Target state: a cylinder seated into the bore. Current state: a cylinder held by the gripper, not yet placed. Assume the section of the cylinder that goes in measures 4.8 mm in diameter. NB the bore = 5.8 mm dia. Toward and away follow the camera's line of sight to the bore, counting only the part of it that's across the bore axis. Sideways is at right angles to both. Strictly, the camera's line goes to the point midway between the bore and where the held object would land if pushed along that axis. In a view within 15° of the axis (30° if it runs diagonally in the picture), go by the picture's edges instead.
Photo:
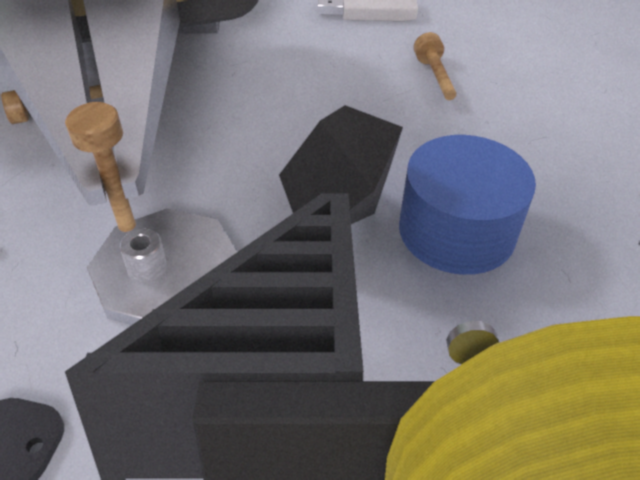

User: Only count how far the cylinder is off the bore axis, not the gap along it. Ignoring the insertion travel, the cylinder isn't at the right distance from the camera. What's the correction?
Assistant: Bring it closer to the camera.
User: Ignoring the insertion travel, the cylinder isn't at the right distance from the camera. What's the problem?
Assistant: It's too far from the camera.
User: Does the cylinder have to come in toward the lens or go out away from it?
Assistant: in
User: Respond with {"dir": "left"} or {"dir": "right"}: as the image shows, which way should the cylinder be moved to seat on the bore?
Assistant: {"dir": "right"}
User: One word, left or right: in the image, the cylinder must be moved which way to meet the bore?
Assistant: right
